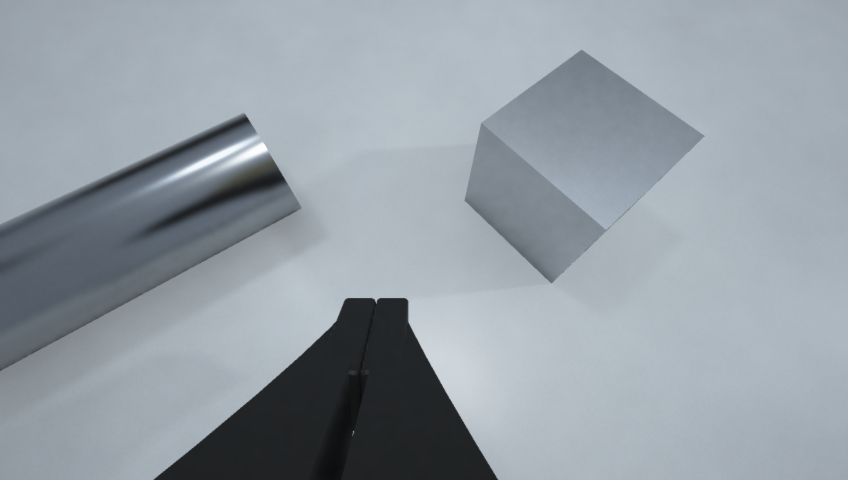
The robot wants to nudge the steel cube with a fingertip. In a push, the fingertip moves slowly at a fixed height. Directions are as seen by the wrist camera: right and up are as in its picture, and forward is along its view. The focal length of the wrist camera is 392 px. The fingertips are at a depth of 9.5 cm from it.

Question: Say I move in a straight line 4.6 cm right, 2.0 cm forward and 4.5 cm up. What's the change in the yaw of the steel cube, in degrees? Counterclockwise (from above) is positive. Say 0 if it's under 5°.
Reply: -12
